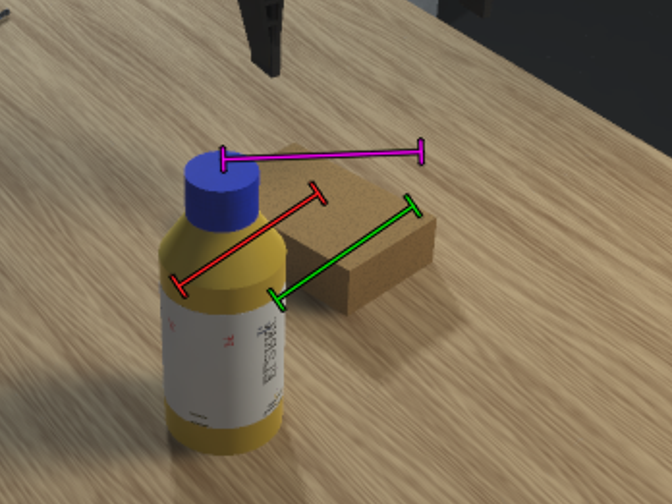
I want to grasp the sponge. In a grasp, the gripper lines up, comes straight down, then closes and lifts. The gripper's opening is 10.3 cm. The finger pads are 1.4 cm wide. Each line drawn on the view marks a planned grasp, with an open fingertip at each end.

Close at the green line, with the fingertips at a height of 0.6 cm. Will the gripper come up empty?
No
